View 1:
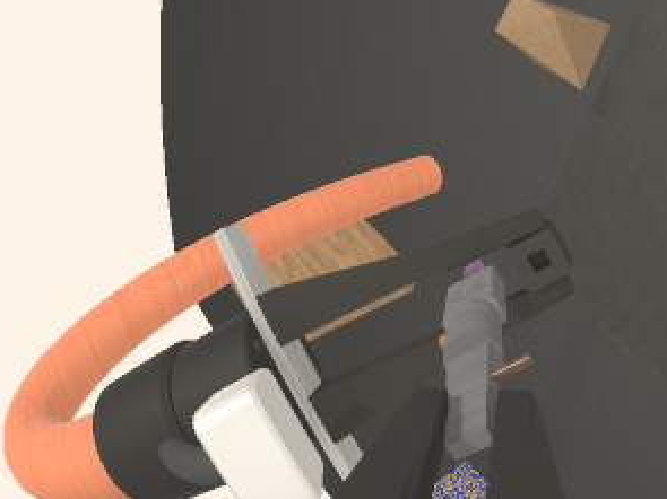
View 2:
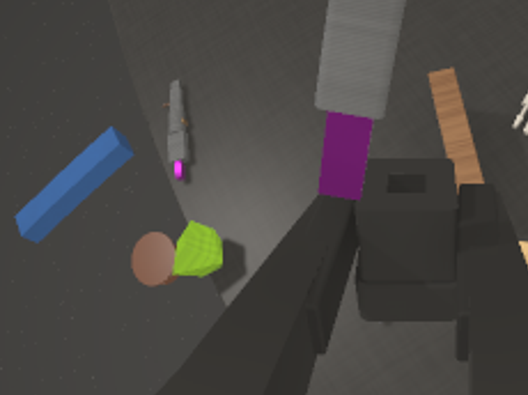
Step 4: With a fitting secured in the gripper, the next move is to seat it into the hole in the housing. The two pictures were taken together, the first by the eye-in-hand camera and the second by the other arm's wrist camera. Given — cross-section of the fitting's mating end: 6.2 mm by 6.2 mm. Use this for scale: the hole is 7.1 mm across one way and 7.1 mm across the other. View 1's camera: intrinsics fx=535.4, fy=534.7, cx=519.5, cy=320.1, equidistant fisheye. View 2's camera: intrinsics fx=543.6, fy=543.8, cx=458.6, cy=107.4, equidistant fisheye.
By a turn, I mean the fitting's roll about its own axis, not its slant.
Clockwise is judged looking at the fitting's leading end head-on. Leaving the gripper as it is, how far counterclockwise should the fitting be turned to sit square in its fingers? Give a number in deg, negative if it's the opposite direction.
+29
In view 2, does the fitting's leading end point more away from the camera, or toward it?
Away
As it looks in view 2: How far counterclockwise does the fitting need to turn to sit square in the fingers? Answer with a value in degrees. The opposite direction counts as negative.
-29
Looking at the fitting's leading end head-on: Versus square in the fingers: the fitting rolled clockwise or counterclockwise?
Clockwise
